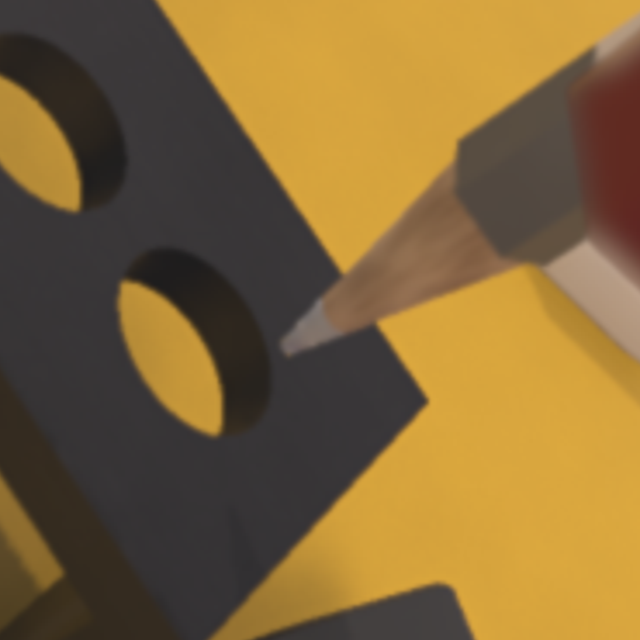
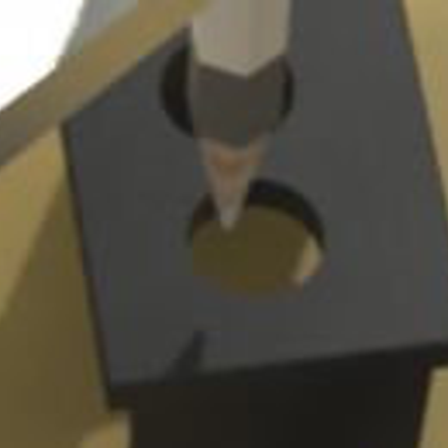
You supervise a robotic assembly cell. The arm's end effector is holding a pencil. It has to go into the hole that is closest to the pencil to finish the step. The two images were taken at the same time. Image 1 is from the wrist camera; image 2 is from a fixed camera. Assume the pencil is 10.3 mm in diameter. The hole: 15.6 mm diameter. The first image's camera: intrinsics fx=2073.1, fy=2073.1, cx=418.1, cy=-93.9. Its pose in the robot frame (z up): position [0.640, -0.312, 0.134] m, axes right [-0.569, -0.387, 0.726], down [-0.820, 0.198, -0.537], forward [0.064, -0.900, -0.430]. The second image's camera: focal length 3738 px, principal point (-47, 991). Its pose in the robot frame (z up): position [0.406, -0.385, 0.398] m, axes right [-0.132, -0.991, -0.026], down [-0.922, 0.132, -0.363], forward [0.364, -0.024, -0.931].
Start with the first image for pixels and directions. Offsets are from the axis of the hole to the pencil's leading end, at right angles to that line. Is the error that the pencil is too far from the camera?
No
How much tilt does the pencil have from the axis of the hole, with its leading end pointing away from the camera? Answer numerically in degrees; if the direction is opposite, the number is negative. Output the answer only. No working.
1
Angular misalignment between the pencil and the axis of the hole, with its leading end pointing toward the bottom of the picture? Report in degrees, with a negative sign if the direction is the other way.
1
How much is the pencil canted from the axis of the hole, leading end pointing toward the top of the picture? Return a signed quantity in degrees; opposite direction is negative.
-1
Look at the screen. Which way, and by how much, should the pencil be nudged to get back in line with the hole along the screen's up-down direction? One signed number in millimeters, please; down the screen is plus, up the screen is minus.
-4.0 mm
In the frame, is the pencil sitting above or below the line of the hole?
Below
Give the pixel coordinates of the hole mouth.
(198, 339)
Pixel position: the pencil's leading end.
(286, 347)
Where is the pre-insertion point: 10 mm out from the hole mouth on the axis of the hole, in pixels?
(290, 278)
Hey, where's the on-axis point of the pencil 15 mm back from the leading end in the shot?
(435, 247)
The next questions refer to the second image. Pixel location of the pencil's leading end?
(227, 224)
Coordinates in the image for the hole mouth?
(255, 237)
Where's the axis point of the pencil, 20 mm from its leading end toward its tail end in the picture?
(233, 116)
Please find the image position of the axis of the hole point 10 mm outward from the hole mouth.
(259, 187)
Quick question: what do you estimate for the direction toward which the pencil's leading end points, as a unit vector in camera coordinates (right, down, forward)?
[0.04, 0.38, 0.92]
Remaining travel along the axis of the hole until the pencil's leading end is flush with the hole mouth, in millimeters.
9.3 mm
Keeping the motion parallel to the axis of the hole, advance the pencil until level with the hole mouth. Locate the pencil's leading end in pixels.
(224, 270)
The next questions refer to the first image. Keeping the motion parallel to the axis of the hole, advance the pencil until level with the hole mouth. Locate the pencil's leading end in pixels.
(199, 403)
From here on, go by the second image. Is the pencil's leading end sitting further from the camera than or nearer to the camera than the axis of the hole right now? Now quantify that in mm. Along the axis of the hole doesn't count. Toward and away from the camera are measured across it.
nearer, 4.6 mm
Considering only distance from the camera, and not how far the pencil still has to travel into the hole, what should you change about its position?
Move it farther from the camera
